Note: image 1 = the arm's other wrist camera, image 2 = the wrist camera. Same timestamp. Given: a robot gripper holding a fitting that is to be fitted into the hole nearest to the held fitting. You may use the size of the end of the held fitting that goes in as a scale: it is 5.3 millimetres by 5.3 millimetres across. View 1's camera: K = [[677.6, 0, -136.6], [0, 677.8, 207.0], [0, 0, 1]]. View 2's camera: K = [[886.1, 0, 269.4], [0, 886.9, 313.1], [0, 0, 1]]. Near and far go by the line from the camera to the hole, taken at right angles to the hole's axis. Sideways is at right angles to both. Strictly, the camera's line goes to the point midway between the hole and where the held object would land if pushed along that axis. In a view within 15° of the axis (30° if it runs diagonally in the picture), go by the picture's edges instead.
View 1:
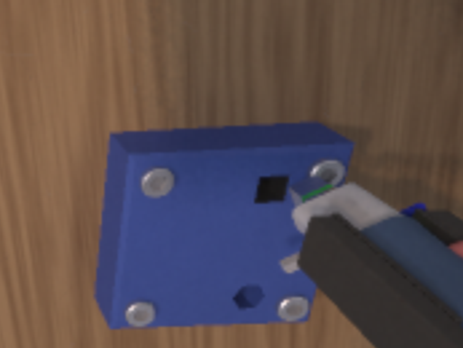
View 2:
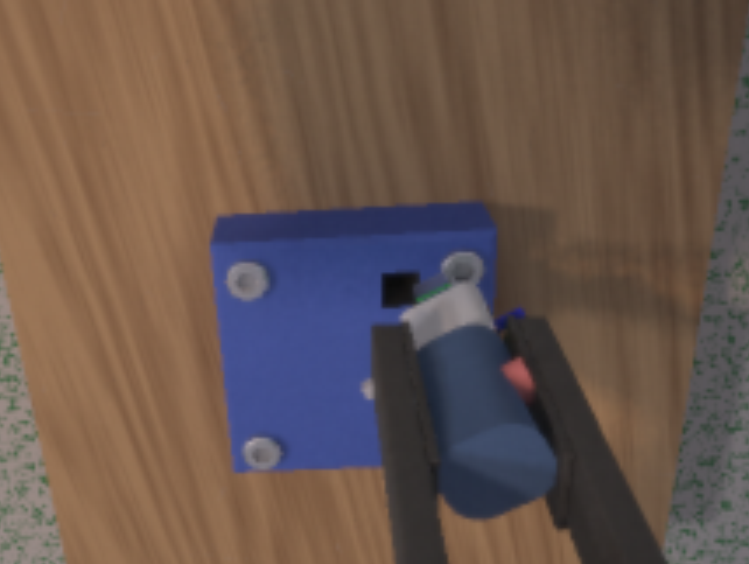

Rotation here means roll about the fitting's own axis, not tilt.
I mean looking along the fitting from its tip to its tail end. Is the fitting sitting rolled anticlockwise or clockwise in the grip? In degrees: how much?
27 degrees clockwise
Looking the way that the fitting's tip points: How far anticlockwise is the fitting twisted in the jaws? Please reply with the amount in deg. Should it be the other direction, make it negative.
27
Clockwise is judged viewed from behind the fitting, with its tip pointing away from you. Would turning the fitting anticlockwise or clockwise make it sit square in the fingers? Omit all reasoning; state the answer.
clockwise
